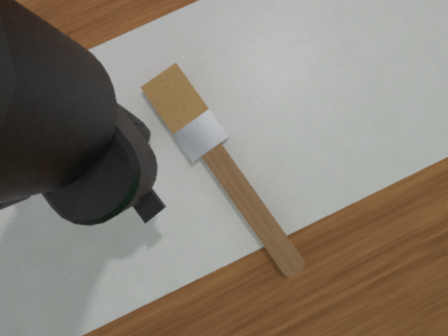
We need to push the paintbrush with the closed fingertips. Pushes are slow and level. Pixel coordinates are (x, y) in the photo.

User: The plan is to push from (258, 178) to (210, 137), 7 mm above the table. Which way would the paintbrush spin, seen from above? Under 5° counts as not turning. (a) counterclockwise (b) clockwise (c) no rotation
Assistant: c
